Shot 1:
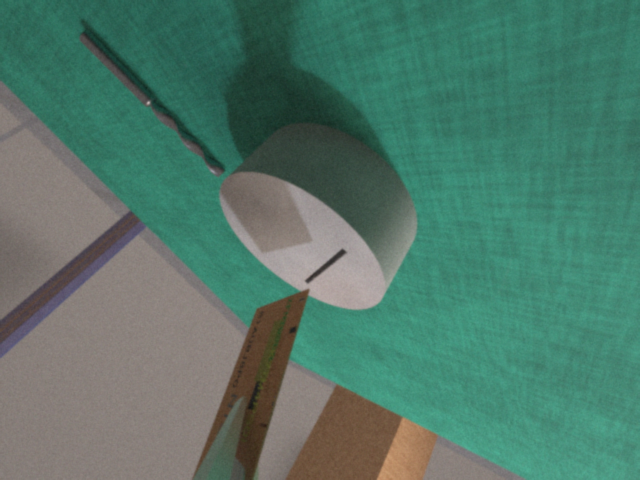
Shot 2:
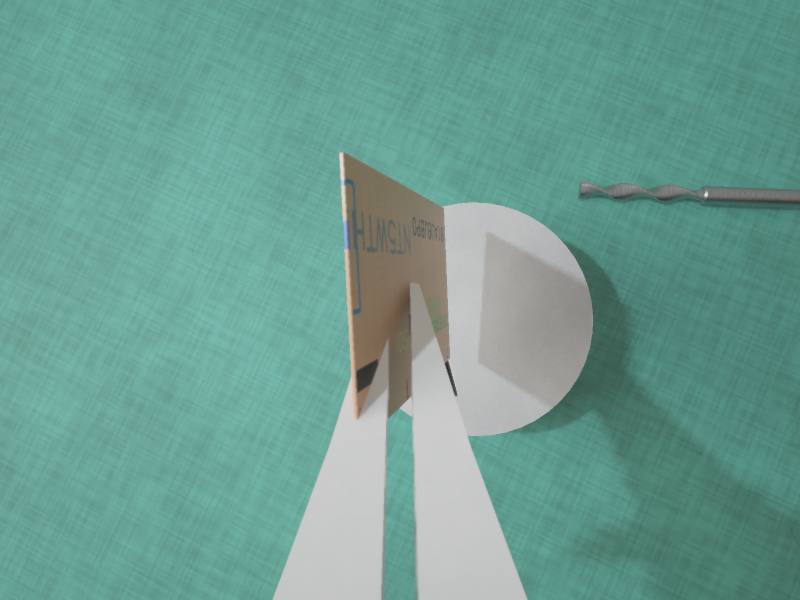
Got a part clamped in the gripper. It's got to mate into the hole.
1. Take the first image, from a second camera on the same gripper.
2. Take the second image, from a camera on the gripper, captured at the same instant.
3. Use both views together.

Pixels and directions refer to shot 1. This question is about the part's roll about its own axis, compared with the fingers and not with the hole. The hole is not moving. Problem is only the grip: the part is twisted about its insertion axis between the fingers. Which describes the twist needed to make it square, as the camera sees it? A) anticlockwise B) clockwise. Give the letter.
B

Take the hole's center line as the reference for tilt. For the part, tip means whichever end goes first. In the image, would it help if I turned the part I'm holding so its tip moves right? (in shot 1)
Yes

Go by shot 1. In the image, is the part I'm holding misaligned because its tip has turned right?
No

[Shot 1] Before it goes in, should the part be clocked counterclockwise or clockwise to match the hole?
counterclockwise

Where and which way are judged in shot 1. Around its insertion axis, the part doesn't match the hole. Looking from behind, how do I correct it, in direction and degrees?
Counter-clockwise by 14°

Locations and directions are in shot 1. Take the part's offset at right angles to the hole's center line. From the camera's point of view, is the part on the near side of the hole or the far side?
The far side.

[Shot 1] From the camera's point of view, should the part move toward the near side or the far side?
Toward the near side.

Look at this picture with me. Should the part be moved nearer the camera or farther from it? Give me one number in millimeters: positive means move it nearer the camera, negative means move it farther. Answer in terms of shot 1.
+14 mm

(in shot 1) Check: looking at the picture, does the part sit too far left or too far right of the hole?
Too far left
